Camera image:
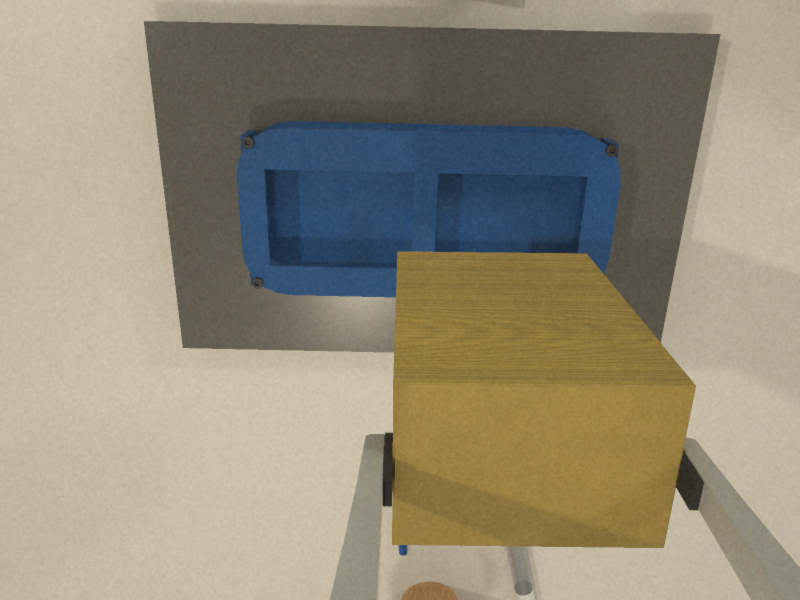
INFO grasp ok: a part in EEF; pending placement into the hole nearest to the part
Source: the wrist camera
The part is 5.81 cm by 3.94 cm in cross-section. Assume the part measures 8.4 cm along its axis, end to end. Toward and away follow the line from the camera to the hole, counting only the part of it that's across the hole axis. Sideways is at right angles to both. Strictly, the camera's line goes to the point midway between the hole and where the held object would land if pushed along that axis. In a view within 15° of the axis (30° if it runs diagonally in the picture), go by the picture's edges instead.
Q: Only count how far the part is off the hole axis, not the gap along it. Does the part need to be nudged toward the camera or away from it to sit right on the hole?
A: Toward it
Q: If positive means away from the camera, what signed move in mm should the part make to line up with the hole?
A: -2.5 mm
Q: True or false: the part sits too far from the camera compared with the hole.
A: True
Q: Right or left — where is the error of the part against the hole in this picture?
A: Left
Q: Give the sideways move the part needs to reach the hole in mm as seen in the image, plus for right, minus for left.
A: +17.8 mm
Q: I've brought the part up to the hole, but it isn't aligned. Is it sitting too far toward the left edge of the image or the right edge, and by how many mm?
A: The left edge, 17.8 mm
